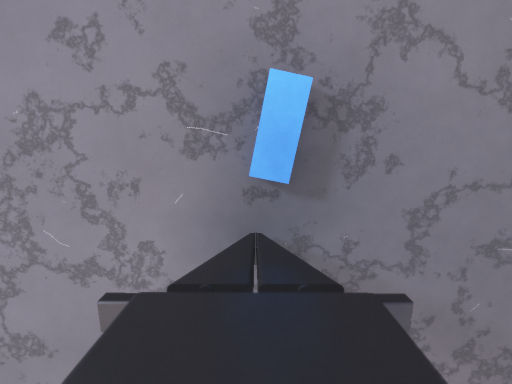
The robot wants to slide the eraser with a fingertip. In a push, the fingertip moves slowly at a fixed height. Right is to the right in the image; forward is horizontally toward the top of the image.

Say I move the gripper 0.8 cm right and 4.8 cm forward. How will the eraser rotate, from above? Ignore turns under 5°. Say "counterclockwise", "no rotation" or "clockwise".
no rotation
